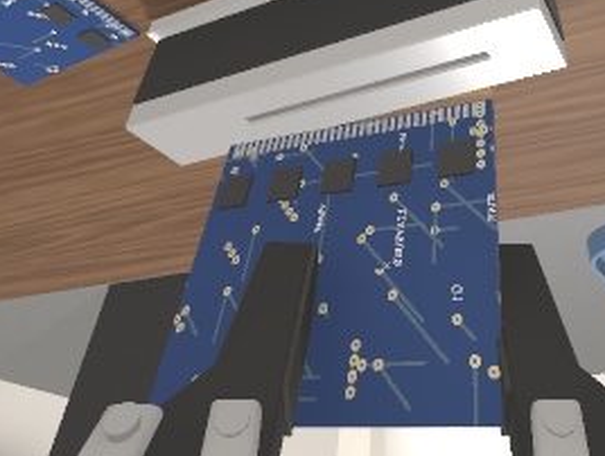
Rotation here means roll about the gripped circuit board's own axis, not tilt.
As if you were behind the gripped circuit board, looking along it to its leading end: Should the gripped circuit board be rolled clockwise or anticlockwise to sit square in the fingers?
Clockwise
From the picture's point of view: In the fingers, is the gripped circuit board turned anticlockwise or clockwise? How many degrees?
24.0 degrees anticlockwise
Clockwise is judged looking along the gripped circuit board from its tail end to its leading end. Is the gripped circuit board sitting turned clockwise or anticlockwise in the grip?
Anticlockwise
